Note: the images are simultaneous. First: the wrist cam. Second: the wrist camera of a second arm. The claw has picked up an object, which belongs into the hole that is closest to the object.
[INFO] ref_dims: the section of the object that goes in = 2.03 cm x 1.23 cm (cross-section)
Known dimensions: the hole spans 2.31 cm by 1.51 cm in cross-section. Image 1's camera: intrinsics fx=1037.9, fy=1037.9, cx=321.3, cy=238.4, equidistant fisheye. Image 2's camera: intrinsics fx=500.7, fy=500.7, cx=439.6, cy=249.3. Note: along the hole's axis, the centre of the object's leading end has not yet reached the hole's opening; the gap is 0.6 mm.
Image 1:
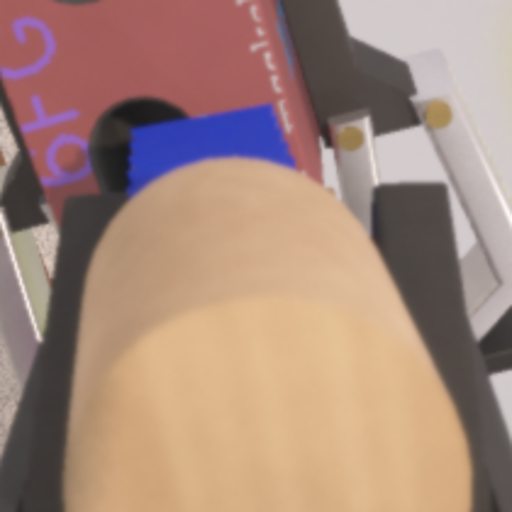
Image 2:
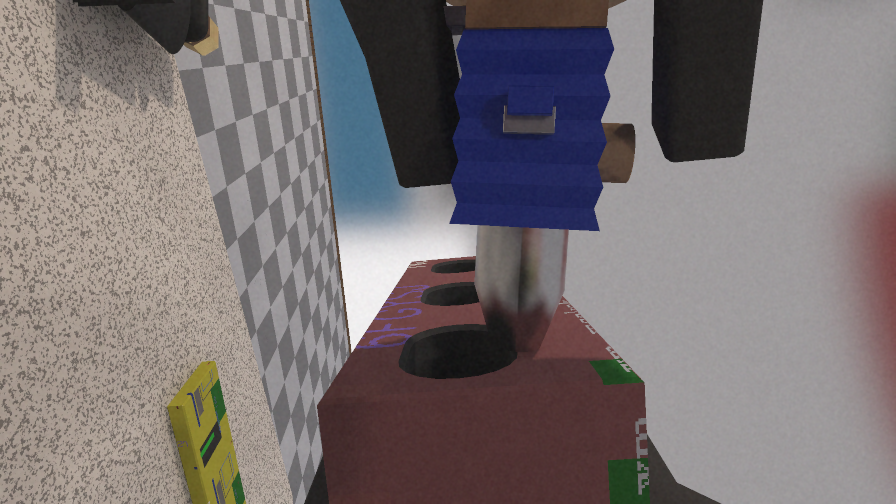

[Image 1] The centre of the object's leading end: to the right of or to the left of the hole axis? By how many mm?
right, 7.5 mm
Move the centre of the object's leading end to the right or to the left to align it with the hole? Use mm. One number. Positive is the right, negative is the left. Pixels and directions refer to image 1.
-7.5
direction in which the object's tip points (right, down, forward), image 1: [-0.15, -0.39, 0.91]
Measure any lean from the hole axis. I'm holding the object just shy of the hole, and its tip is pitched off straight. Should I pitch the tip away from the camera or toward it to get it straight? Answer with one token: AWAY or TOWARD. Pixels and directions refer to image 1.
TOWARD
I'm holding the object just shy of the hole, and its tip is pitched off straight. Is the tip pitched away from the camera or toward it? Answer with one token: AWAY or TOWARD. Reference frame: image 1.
AWAY
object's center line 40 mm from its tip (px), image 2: (532, 57)
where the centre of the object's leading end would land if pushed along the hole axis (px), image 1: (212, 163)
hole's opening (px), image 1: (154, 177)
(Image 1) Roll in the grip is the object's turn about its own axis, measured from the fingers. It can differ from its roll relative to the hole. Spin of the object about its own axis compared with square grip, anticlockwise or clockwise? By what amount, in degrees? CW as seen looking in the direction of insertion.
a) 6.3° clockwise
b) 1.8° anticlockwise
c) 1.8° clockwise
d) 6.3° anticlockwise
d
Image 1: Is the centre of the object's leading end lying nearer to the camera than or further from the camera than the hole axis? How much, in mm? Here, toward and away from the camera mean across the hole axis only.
nearer, 4.3 mm
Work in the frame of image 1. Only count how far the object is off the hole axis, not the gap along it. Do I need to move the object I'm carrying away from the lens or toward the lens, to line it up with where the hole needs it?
I need to move it away from the lens.
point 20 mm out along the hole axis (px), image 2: (445, 213)
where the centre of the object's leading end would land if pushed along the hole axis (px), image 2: (516, 343)
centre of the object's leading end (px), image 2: (515, 339)
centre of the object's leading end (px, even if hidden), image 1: (211, 165)
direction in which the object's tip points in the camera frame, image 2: [-0.04, 0.99, 0.13]
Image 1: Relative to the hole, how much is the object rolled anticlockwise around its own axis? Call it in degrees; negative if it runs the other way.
-7.1
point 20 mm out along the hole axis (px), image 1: (135, 235)
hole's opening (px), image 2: (457, 347)
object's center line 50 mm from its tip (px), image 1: (240, 333)
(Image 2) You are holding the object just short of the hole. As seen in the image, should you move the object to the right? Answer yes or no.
No
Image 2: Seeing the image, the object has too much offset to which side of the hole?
The right
